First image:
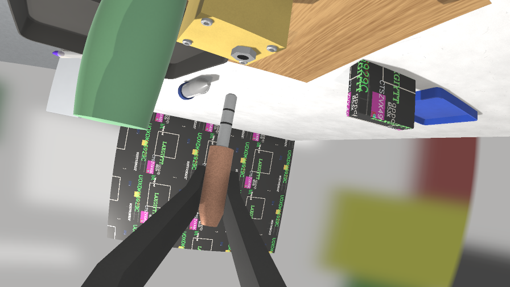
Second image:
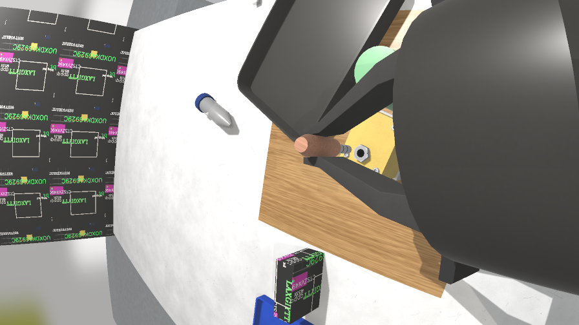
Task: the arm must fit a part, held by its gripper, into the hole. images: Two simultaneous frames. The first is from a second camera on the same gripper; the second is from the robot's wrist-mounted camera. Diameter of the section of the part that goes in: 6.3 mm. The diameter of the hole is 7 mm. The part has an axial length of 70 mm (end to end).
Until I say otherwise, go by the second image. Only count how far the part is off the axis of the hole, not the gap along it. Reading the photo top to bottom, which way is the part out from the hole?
Toward the top
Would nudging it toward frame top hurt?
Yes
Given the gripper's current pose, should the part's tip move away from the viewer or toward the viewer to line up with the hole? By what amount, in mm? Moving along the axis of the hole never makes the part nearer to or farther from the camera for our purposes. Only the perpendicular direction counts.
1.4 mm away
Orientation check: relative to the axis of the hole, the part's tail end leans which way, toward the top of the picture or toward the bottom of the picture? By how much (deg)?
1° up
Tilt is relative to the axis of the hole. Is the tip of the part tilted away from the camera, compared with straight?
Yes
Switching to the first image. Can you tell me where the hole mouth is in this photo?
[242, 57]
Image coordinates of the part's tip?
[231, 95]
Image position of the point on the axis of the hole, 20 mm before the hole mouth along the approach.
[236, 90]
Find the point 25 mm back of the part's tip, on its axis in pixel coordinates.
[223, 139]
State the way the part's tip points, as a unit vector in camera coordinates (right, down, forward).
[0.15, -0.97, 0.20]
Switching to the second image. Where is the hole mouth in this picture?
[360, 153]
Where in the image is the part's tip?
[348, 149]
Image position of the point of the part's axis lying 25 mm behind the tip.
[334, 148]
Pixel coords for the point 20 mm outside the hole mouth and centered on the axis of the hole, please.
[348, 152]
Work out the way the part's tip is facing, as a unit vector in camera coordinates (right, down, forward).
[0.55, 0.00, 0.83]
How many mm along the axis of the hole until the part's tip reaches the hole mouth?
23.7 mm
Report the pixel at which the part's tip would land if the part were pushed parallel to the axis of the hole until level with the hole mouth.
[362, 150]
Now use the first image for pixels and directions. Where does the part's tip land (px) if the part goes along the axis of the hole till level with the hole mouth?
[239, 55]
